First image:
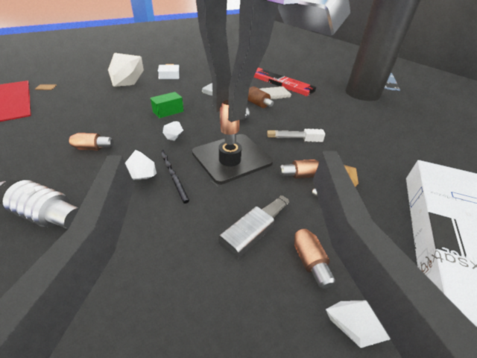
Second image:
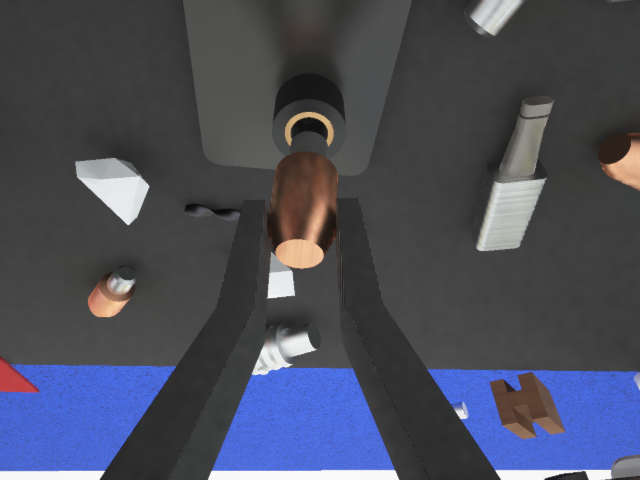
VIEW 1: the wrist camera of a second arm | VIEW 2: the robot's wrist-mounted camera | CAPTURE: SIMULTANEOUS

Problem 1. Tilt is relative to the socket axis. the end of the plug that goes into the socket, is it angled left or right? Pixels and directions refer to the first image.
right
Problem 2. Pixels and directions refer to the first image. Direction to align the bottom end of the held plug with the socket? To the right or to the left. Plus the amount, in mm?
0 mm
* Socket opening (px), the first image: (230, 147)
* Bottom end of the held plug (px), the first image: (230, 142)
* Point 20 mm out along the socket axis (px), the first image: (230, 128)
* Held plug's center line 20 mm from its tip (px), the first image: (229, 123)
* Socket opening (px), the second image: (309, 134)
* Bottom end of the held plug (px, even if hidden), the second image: (309, 143)
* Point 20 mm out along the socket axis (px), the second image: (308, 177)
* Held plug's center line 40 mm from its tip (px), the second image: (299, 254)
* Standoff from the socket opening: 5 mm
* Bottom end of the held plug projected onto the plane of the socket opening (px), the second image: (309, 134)
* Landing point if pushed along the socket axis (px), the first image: (230, 147)
